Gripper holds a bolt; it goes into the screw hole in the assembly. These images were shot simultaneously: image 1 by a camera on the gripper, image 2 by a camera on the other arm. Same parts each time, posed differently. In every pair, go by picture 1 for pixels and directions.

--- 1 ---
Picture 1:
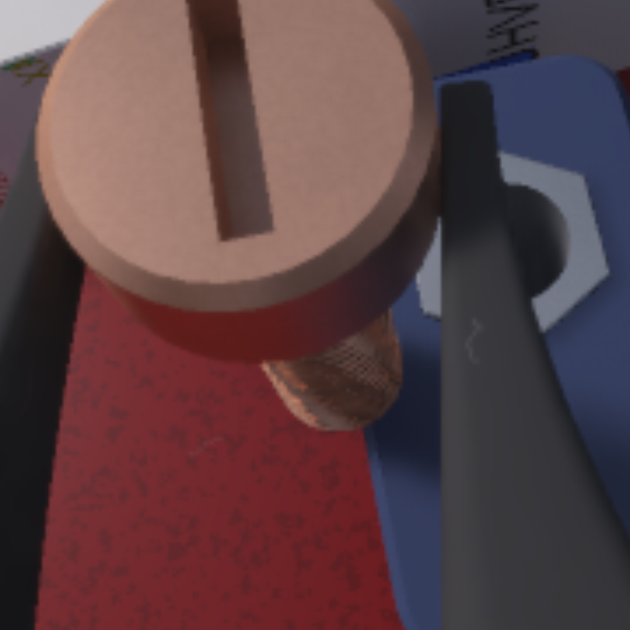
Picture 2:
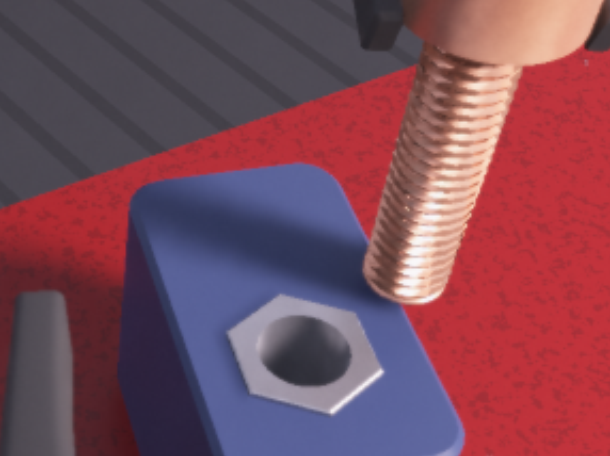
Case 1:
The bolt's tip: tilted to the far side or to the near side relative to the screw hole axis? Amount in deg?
0°
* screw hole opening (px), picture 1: [506, 242]
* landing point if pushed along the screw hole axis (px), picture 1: [342, 374]
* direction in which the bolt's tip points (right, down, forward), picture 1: [0.08, 0.43, 0.90]

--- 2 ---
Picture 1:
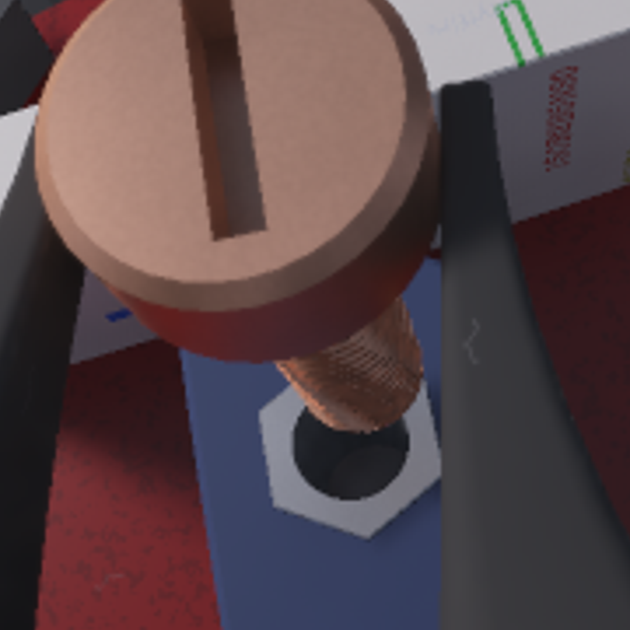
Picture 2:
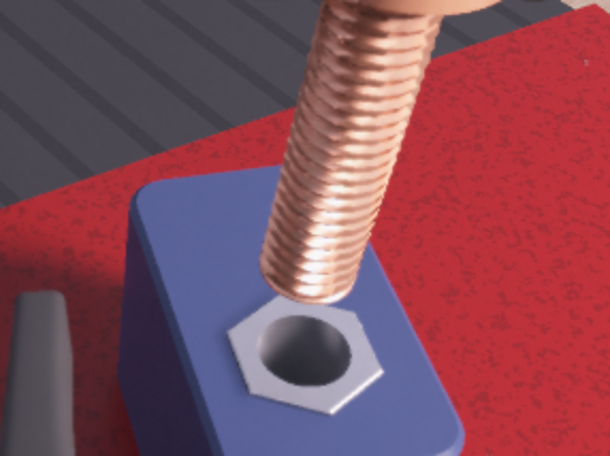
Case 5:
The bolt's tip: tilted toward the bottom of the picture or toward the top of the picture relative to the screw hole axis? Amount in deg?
0°
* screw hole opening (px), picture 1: [350, 442]
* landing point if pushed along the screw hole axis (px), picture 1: [378, 416]
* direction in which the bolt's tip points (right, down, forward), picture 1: [0.12, 0.43, 0.90]

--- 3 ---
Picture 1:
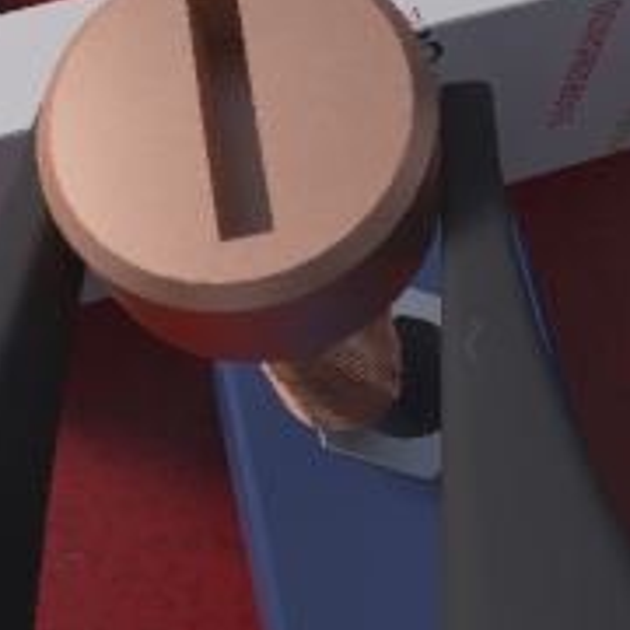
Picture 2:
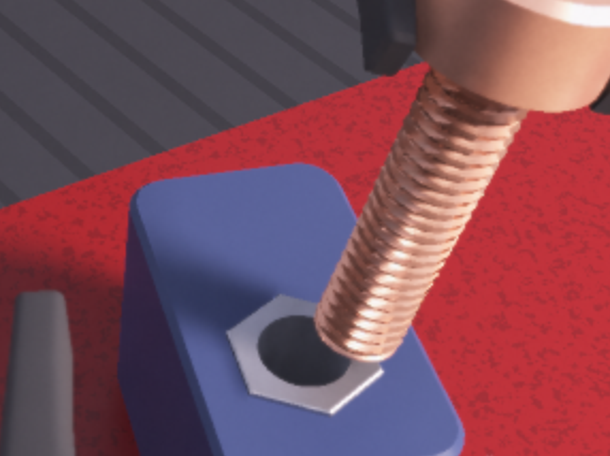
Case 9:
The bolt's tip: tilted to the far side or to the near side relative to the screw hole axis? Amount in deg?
5° to the far side
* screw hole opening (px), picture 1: [405, 376]
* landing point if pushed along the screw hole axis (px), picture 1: [339, 382]
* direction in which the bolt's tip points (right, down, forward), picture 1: [0.08, 0.43, 0.90]
